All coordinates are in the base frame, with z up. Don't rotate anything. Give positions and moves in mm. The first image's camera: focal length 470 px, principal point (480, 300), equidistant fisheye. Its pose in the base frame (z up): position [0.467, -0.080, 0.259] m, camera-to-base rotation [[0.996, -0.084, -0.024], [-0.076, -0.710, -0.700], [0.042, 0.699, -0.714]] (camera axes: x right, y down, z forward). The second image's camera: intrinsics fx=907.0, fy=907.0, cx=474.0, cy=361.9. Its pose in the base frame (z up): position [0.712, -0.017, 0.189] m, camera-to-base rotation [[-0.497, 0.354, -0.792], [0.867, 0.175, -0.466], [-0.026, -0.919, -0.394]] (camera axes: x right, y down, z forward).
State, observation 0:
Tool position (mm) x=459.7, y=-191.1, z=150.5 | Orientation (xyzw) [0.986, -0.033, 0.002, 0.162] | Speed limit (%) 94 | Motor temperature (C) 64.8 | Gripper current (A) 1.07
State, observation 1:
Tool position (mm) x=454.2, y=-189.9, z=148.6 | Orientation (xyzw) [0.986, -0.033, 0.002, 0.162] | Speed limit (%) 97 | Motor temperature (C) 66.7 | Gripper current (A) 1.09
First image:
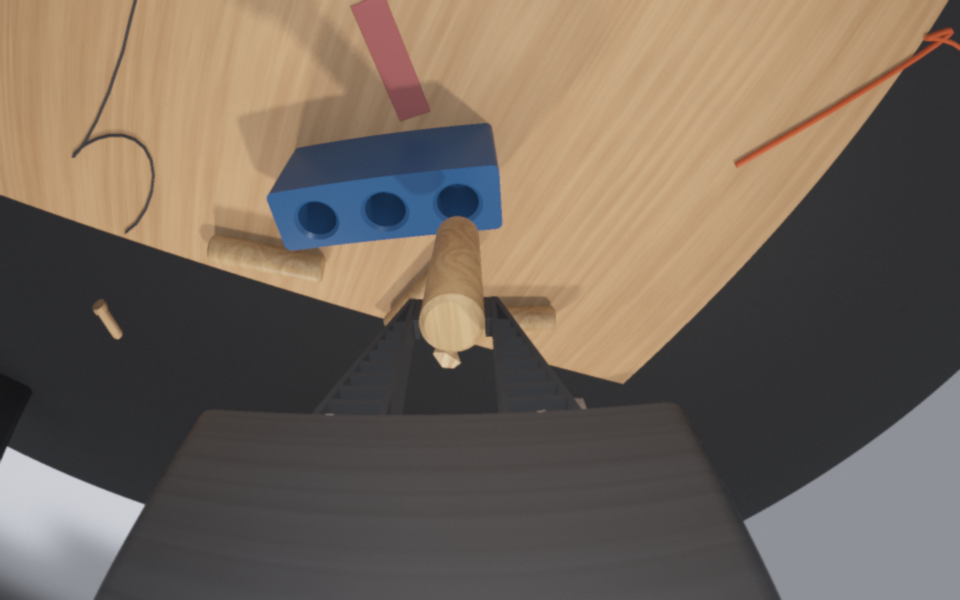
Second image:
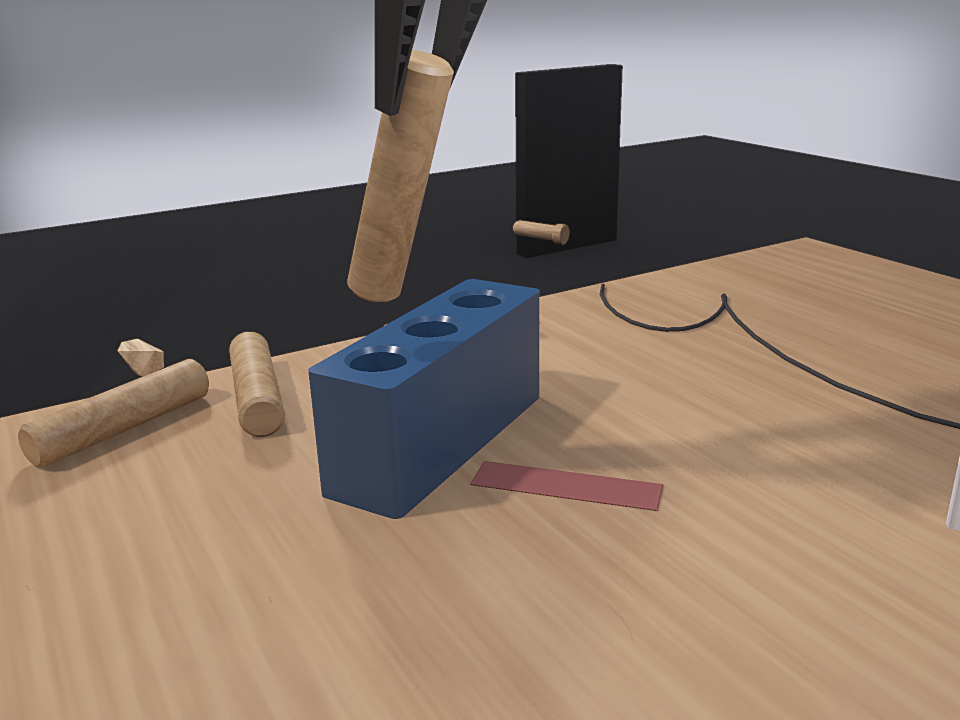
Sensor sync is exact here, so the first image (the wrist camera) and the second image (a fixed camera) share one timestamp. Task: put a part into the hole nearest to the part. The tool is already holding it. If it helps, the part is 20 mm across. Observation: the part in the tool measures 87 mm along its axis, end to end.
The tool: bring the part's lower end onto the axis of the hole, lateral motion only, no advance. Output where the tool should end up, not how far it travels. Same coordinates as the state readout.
x=454.4, y=-189.8, z=148.6

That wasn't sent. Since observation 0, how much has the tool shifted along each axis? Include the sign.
x=-5.5, y=1.2, z=-1.9

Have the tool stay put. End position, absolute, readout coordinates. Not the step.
x=454.2, y=-189.9, z=148.6
